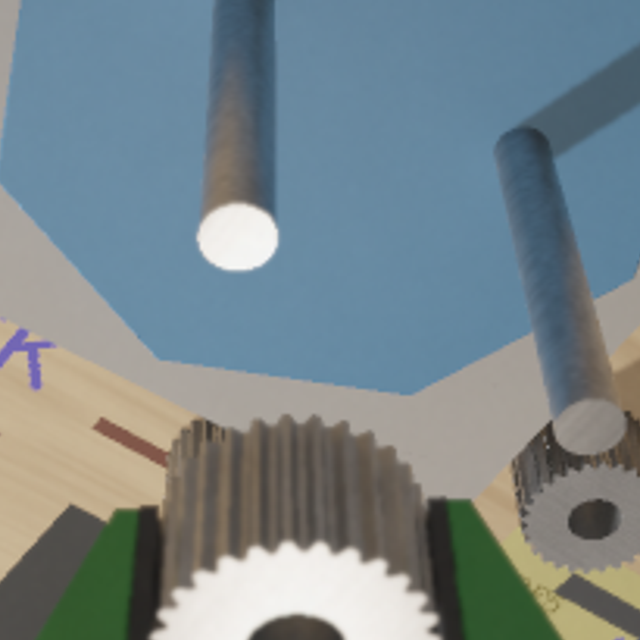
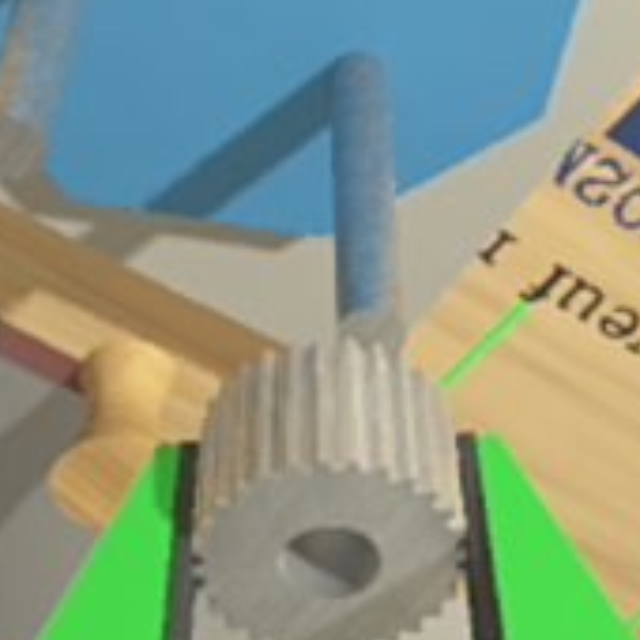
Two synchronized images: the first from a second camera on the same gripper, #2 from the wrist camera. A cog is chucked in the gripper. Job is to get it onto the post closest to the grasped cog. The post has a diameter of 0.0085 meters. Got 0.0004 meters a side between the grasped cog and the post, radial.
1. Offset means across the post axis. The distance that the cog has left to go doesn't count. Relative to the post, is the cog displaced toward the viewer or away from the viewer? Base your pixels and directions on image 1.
Away from the viewer
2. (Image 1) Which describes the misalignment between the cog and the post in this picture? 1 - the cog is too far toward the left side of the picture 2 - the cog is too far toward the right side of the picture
2
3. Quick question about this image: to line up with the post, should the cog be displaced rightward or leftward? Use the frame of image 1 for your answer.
It should be displaced leftward.
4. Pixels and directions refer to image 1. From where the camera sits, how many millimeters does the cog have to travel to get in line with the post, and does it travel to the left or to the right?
5.8 mm, to the left
